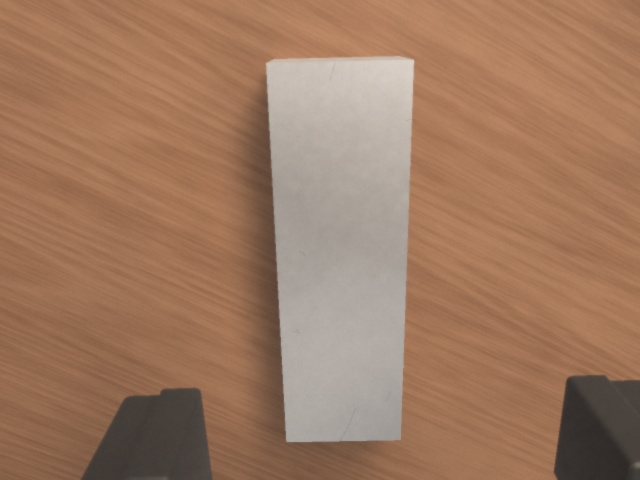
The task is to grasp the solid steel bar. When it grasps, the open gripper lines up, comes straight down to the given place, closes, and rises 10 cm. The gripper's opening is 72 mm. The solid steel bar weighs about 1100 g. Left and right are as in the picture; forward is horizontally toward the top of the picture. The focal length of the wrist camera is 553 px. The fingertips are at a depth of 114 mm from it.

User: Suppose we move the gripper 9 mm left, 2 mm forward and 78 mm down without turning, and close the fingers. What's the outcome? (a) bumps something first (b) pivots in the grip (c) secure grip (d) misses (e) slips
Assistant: c
